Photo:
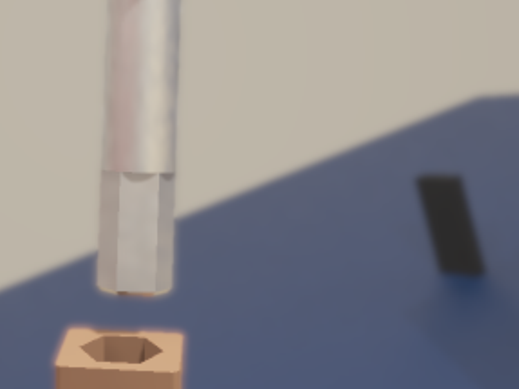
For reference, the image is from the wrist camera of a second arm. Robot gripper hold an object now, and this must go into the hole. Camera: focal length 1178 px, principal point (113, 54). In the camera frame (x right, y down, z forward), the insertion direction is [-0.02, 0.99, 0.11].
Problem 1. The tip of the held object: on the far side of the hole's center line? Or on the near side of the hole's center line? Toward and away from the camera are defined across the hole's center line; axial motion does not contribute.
Far side
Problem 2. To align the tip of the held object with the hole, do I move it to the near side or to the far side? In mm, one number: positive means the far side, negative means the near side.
-4.9
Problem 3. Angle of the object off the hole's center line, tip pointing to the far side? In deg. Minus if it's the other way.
-9.2
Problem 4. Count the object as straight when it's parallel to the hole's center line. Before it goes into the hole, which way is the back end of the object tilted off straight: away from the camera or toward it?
The back end is tilted 9.2° away from the camera.
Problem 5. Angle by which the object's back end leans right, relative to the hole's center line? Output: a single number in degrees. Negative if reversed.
0.8
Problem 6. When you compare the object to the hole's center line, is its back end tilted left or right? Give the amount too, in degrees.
Right, 0.8 deg
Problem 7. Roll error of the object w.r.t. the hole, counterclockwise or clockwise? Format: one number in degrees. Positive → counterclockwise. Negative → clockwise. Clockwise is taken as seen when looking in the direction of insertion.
6.6
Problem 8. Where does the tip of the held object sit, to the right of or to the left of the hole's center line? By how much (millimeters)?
Right, 0.9 mm
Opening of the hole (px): (121, 349)
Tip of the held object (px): (134, 291)
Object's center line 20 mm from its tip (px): (142, 51)
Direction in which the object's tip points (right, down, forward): [-0.04, 1.00, -0.05]
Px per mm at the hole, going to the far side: 4.5
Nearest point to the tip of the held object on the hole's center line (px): (122, 310)
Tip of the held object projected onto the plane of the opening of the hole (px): (133, 328)
